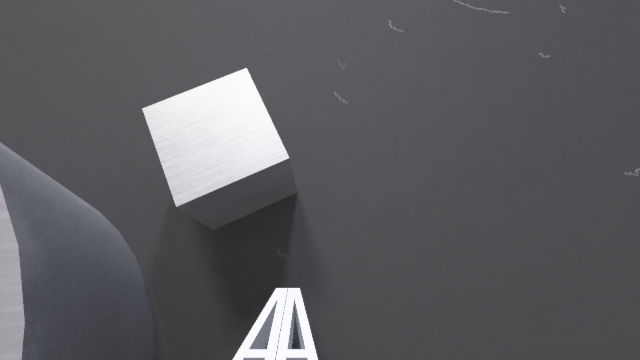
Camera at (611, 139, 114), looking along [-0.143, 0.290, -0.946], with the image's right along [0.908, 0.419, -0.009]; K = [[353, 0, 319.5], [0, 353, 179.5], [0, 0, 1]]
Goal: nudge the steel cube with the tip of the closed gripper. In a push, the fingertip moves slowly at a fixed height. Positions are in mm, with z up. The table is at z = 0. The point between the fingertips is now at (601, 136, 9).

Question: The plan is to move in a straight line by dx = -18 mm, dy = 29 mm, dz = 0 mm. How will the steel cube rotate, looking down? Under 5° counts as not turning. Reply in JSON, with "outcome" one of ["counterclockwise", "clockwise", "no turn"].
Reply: {"outcome": "counterclockwise"}
